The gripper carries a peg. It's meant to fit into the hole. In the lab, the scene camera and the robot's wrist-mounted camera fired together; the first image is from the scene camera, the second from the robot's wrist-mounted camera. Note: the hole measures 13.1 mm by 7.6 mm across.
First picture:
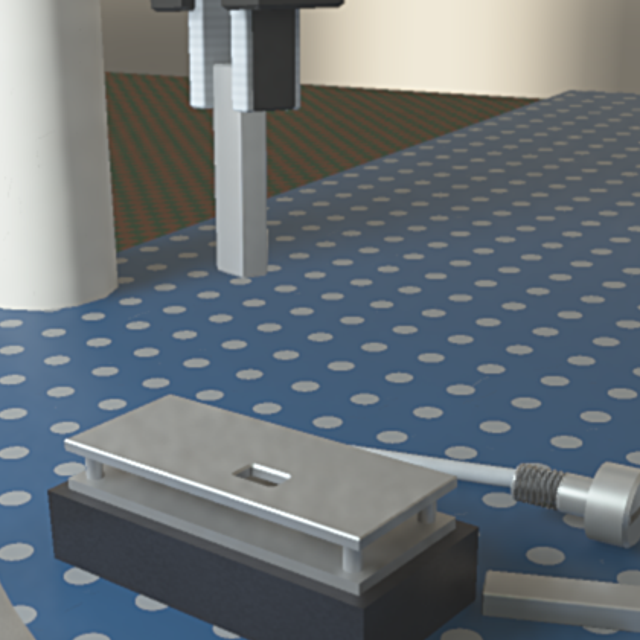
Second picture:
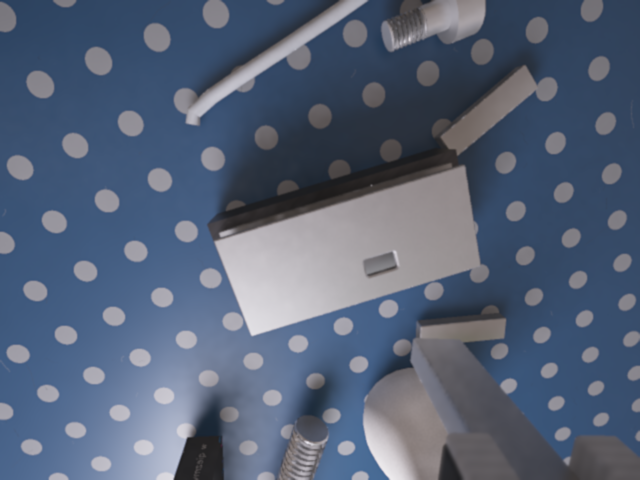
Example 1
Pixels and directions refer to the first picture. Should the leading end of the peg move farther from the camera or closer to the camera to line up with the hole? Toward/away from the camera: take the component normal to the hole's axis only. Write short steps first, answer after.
The first picture: tip at (242, 273), hole at (261, 475)
The second picture: tip at (435, 350), hole at (381, 264)
Let g be the gap along the axis, d the offset away from the first picture's camera, and s the offset to the right in the first picture
s ≈ -3.2 mm
In the first picture it looks 48.7 mm out along the axis: 0.91 g + 0.42 d = 48.7
In the second picture it looks 26.0 mm out along the axis: 0.42 g - 0.86 d - 0.3 s = 26.0
Solving: g = 54.6 mm, d = -2.4 mm
So: Farther

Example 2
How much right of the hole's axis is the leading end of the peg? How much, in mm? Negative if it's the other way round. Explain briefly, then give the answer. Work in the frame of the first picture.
Tip at (242, 273), hole at (261, 475)
Gap along the axis ≈ 54.8 mm
Pushed straight in, it lands at (249, 479)
Its miss has a component of 12.3 px left
Scale that way ≈ 3.87 px/mm
Offset = 12.3 / 3.87 = 3.2 mm
So: -3.2

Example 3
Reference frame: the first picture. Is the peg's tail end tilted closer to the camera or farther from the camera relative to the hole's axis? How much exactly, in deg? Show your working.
If it were straight, the peg would be seen about 74° from end-on
It's seen about 79° from end-on
Its tail end leans 79 - 74 = 5° farther from the camera, so its tip points closer to the camera
So: Farther, 5 degrees

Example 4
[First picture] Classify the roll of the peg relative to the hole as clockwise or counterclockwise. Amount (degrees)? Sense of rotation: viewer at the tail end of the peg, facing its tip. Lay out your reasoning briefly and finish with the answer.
Across its tip, its midline runs from (231, 274) to (253, 271)
Matched to the hole, that would run from (234, 275) to (250, 271)
So it's rolled about 19° clockwise
So: Clockwise, 19 degrees
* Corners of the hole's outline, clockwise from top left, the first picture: (232, 474), (251, 464), (290, 476), (272, 486)
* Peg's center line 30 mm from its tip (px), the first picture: (240, 145)
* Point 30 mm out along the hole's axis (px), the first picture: (258, 366)
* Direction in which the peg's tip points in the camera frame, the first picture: [0.02, 0.95, 0.33]
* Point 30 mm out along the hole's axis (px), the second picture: (404, 296)
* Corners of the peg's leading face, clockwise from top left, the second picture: (414, 338), (458, 340), (455, 361), (412, 360)
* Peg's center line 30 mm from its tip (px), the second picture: (494, 438)
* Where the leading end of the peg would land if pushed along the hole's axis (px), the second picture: (380, 273)
